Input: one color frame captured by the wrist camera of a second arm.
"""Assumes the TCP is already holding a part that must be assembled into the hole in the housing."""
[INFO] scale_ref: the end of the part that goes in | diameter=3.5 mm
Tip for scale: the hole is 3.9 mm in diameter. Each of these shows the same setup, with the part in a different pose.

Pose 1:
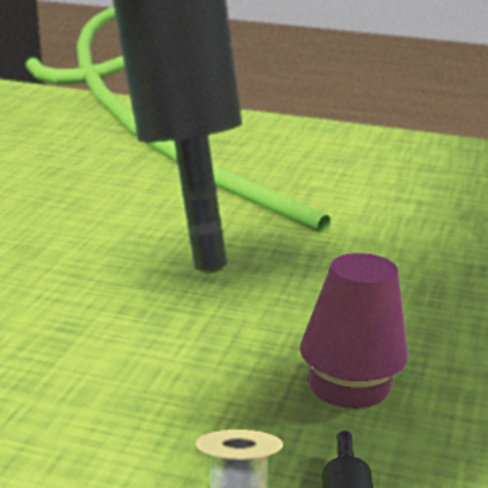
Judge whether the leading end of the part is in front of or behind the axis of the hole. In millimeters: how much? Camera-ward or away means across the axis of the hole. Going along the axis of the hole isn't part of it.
0.9 mm in front
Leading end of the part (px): [211, 270]
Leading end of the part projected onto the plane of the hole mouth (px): [210, 446]

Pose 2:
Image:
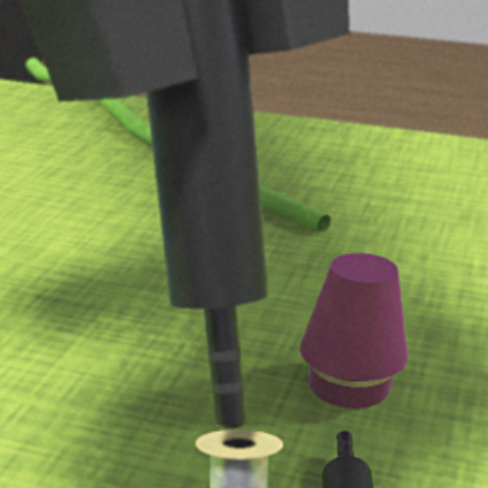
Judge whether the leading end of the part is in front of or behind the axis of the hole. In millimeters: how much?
0.9 mm in front
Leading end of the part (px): [231, 425]
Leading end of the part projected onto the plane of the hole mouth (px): [231, 446]

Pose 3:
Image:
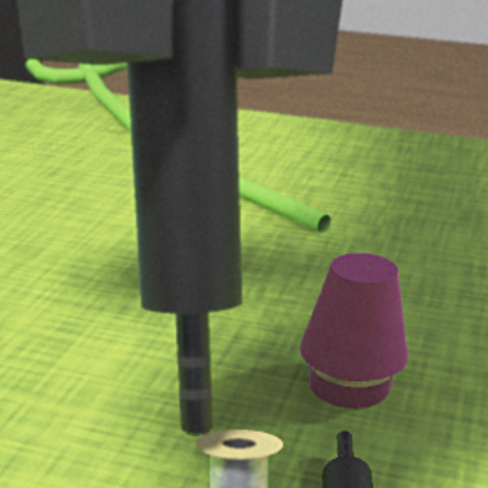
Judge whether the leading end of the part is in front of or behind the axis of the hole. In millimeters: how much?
2.9 mm in front
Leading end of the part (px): [197, 432]
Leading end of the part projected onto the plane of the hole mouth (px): [196, 452]

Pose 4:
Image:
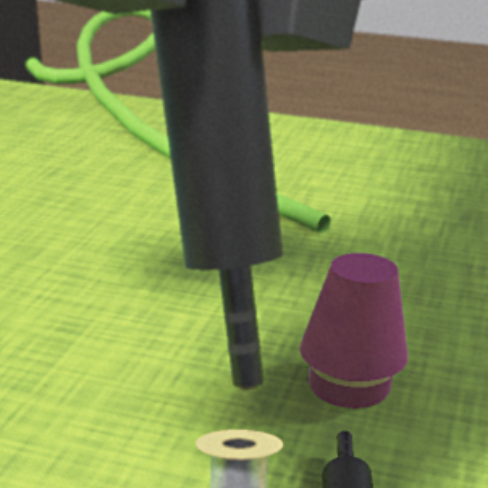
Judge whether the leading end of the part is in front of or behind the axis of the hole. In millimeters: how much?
0.6 mm behind
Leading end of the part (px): [248, 386]
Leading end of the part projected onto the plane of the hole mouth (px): [247, 442]

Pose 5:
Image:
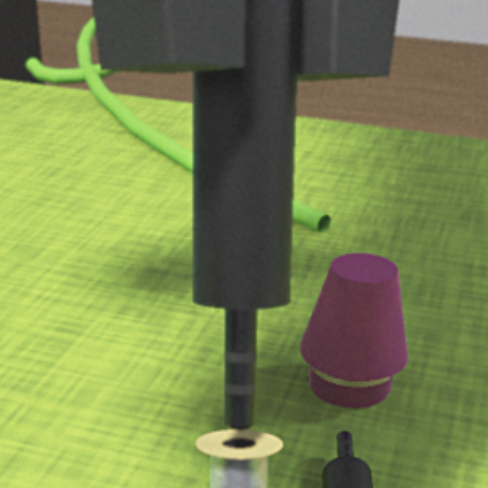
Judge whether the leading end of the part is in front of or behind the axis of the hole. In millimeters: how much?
0.0 mm
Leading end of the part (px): [239, 426]
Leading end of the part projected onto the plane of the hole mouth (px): [239, 443]

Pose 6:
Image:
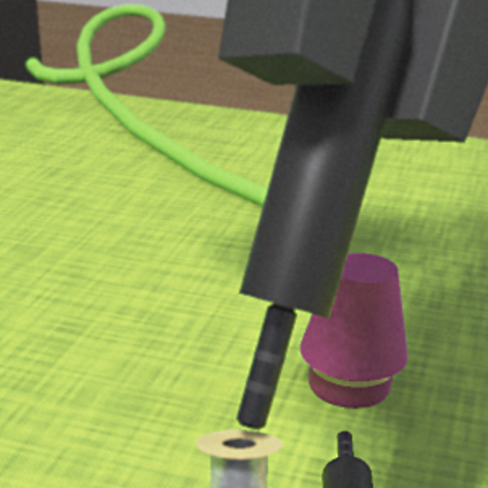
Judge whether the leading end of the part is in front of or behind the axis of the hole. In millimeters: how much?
1.8 mm behind
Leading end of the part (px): [249, 427]
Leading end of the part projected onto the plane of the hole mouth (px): [249, 438]

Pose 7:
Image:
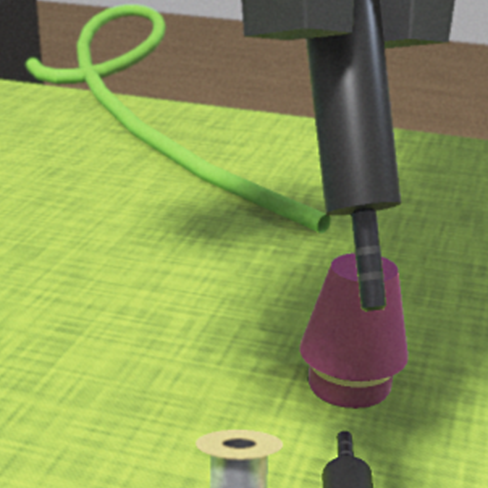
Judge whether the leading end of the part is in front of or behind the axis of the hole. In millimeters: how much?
31.0 mm behind
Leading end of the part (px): [374, 310]
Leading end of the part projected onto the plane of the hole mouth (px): [370, 378]

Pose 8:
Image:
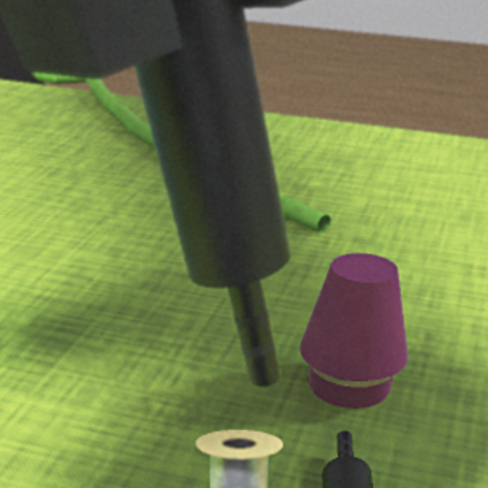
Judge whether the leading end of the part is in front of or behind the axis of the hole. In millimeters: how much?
0.6 mm in front
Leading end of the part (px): [266, 381]
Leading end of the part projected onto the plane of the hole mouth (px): [264, 446]
